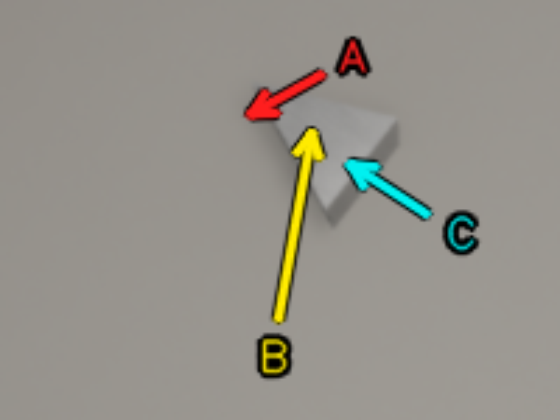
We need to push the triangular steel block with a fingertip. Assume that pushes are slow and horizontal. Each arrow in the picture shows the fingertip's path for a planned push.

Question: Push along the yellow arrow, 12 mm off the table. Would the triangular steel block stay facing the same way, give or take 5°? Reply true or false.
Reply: false
